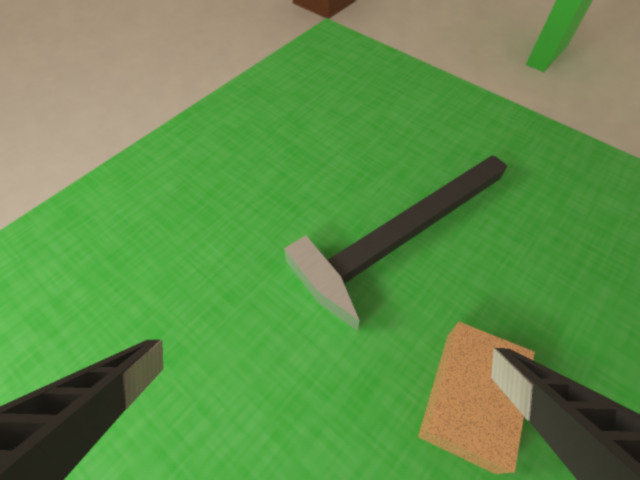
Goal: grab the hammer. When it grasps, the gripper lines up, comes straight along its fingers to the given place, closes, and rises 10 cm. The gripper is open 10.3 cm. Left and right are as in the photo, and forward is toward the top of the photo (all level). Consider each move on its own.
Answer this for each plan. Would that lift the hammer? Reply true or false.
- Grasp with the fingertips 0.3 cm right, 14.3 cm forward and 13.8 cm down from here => false
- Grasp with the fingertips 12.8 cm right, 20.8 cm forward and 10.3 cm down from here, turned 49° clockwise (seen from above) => false
